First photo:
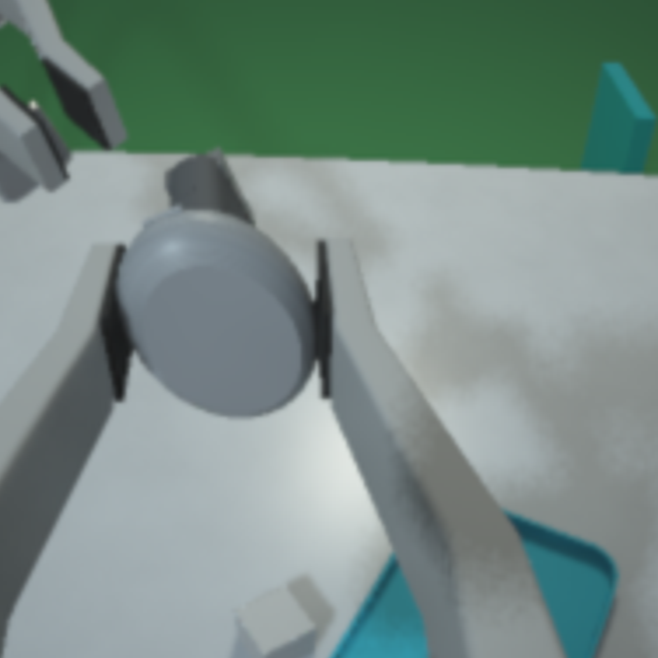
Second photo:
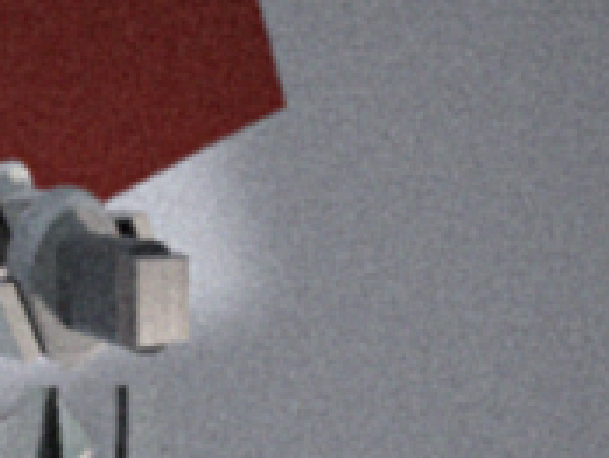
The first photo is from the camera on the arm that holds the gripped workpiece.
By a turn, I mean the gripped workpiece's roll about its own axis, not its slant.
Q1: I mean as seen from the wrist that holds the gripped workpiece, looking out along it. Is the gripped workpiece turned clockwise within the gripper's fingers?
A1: No
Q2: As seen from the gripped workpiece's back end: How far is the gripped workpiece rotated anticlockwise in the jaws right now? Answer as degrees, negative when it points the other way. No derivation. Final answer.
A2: +21
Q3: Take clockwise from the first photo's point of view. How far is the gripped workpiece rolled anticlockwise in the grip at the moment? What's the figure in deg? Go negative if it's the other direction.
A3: +21
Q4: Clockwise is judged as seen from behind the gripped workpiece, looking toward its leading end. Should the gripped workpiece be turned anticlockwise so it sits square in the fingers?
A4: No
